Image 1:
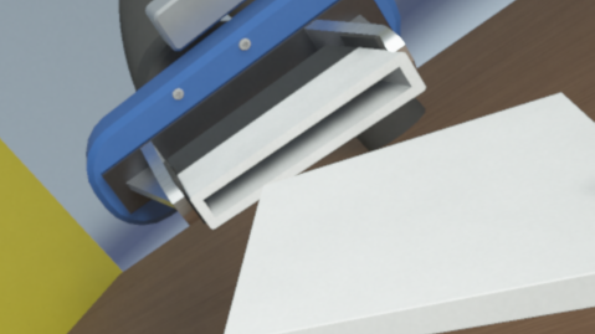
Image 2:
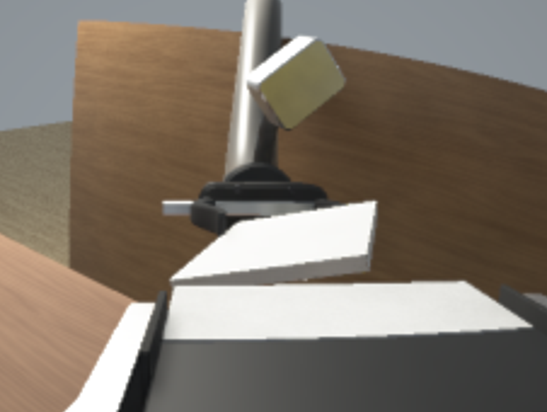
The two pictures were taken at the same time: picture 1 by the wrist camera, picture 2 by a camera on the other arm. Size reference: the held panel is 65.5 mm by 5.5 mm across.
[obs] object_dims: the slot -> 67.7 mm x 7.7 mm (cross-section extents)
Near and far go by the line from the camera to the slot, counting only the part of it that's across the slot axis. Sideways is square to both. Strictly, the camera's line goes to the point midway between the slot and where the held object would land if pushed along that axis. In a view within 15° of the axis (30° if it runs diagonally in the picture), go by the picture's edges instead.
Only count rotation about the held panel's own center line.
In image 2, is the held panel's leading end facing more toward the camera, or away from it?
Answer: Toward

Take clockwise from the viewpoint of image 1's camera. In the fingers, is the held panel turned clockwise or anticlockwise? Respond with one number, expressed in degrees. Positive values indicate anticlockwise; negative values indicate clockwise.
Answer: -14

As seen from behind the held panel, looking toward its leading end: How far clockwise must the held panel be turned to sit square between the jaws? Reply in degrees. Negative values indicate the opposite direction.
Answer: -14
